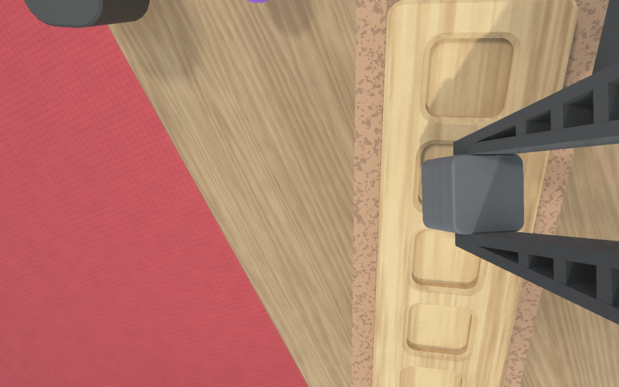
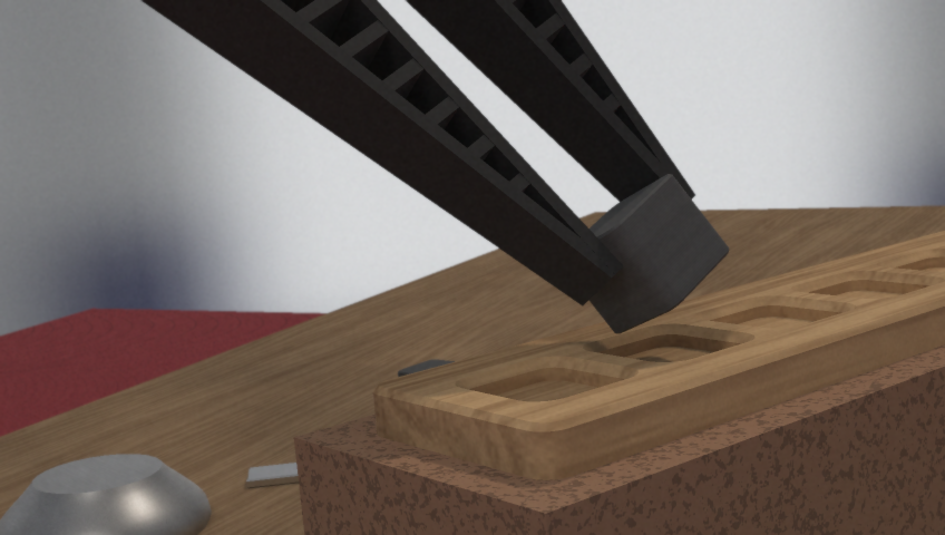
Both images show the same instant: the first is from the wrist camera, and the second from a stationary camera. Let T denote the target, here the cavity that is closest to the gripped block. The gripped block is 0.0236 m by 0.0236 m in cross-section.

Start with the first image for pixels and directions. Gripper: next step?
Tilt the gripped block's back end 29° left and 18° farther from the camera, pivoting on its leading end. Shift the gripped block 2.0 mm right. Then guide it straight in.
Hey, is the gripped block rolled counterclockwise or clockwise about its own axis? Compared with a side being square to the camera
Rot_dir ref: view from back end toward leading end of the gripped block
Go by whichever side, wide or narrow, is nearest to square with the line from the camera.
counterclockwise
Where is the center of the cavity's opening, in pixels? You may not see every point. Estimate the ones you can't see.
(456, 180)
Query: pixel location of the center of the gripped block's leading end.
(453, 193)
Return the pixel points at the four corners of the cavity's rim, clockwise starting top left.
(422, 144), (499, 147), (489, 214), (417, 209)
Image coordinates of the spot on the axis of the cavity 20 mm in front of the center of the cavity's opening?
(462, 204)
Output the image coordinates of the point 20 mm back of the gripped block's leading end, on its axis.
(487, 193)
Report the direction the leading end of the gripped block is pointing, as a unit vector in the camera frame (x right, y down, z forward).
[-0.19, 0.00, 0.98]
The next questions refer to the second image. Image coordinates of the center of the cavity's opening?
(668, 342)
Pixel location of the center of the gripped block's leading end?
(673, 292)
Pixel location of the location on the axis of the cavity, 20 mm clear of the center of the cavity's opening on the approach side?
(662, 251)
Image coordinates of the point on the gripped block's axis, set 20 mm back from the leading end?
(616, 219)
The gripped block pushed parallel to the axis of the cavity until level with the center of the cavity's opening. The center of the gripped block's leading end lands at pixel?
(676, 342)
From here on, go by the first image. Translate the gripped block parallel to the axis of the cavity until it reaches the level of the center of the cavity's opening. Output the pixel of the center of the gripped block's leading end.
(450, 180)
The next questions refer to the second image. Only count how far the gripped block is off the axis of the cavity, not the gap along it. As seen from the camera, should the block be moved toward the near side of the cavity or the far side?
far
